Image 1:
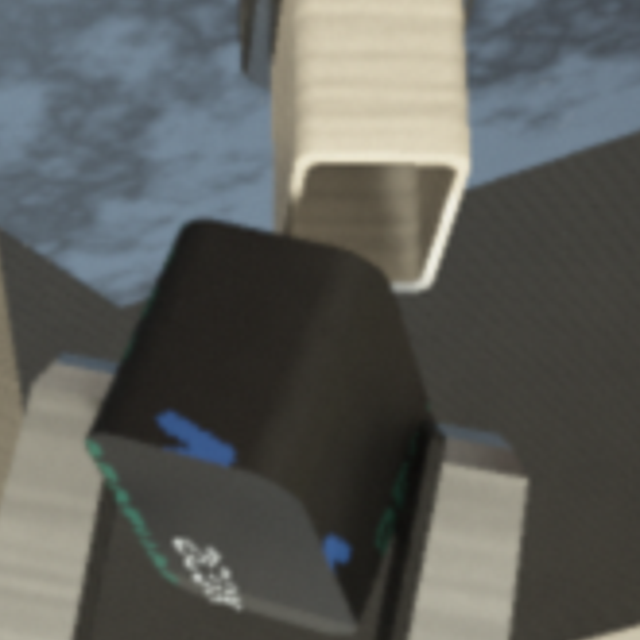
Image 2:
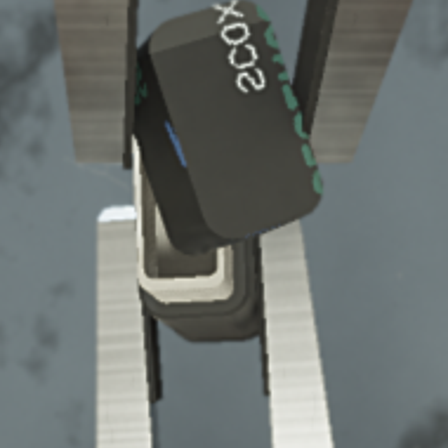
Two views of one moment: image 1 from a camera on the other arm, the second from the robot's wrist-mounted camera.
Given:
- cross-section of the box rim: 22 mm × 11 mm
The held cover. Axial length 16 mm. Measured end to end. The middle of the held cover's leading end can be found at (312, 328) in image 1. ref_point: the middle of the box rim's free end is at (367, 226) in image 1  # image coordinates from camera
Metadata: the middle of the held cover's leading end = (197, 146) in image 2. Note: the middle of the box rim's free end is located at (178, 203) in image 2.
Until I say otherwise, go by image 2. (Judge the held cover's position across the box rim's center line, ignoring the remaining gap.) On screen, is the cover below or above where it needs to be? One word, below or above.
above
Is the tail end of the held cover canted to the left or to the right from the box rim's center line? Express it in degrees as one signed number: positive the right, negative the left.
21.5
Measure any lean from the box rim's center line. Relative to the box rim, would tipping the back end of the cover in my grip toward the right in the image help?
No
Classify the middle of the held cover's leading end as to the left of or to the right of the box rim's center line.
right
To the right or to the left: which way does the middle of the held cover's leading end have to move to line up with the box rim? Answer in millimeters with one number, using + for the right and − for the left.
-3
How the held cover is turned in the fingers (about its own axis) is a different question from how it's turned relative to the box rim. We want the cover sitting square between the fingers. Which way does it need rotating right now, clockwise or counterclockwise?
It needs rotating clockwise, by 18.8°.
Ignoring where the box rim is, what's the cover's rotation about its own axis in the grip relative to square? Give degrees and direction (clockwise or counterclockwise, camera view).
18.8° counterclockwise
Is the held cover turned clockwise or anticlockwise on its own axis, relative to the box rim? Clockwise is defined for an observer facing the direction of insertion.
anticlockwise
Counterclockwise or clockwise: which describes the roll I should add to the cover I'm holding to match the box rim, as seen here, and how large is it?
Clockwise, 16.7°.
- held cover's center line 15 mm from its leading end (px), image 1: (233, 521)
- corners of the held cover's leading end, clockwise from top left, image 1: (169, 206), (385, 255), (443, 438), (250, 389)
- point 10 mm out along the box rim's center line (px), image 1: (371, 365)
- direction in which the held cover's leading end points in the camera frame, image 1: [0.37, -0.84, 0.41]
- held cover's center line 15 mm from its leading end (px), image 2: (233, 121)
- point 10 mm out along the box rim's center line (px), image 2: (169, 190)
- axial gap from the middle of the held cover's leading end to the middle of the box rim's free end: 5 mm
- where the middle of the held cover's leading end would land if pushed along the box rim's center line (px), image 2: (200, 154)
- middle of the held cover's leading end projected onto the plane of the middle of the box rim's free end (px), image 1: (311, 262)
